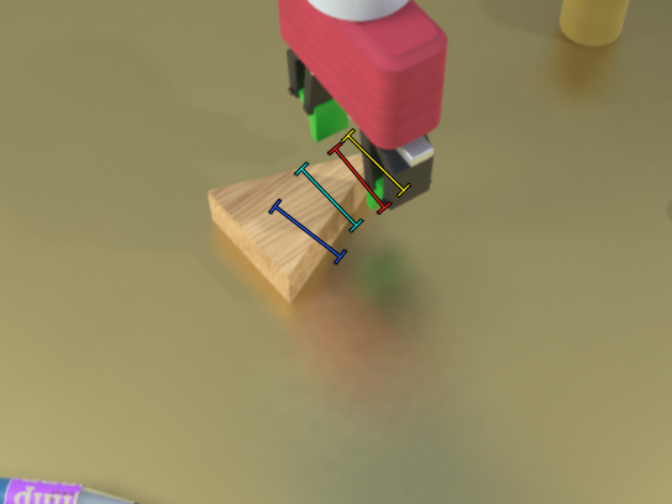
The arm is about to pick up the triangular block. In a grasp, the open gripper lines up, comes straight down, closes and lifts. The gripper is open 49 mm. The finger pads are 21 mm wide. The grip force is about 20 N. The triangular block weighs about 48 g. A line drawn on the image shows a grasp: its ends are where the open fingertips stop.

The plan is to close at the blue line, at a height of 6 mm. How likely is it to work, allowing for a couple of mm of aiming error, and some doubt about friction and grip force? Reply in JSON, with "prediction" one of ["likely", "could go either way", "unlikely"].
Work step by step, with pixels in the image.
Open fingertips: [275, 206] and [340, 256]
Way in: a finger hits the triangular block at [251, 190].
Answer: {"prediction": "unlikely"}
